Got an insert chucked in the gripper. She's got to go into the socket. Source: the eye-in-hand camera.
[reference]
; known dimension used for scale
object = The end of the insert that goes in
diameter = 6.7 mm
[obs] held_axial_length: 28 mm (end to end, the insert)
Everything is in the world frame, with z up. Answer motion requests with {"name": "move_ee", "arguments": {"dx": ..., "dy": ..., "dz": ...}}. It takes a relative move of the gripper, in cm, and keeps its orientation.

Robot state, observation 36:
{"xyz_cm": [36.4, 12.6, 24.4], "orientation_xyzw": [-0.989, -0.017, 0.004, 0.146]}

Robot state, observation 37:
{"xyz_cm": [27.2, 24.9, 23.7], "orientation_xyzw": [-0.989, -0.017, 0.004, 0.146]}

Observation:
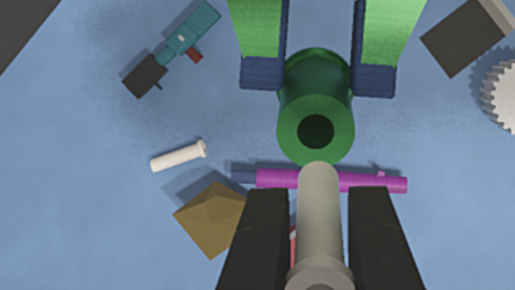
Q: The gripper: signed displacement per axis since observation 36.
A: [-9.2, 12.3, -0.7]
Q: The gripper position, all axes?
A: [27.2, 24.9, 23.7]
